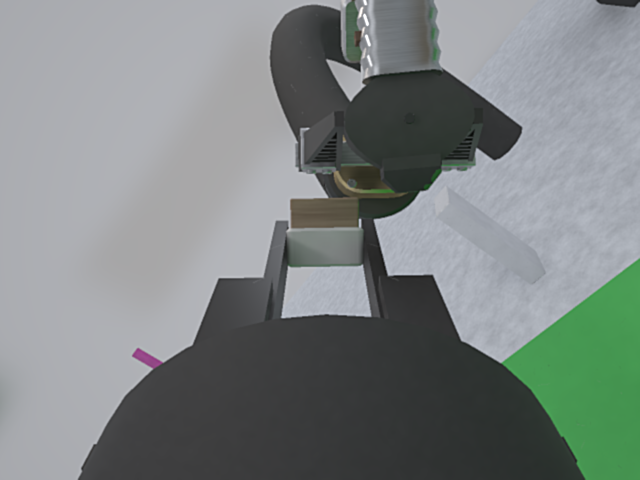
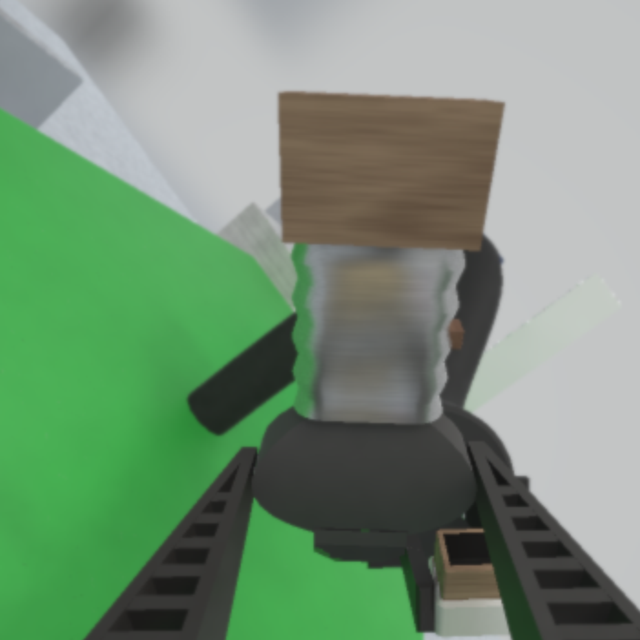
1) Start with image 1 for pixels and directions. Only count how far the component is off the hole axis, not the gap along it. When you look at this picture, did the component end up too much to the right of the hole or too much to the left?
right

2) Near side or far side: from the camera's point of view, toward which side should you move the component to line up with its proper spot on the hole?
Near side

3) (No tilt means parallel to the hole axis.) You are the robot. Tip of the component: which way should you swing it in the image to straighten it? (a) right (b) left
b

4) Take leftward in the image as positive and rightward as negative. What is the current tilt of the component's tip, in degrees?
-4°

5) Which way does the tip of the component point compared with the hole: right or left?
Right
